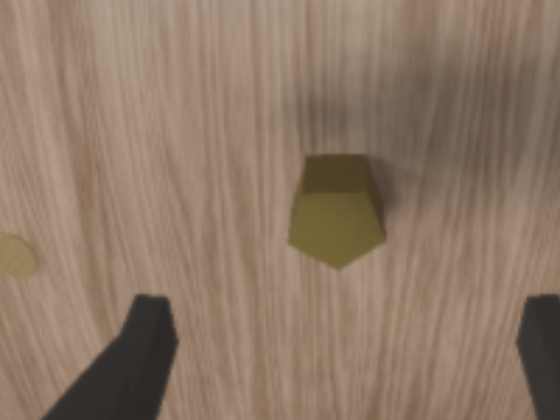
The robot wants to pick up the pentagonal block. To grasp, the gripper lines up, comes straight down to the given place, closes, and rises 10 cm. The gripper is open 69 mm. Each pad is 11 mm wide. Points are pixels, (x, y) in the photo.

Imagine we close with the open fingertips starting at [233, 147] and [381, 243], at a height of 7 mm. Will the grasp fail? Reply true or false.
false
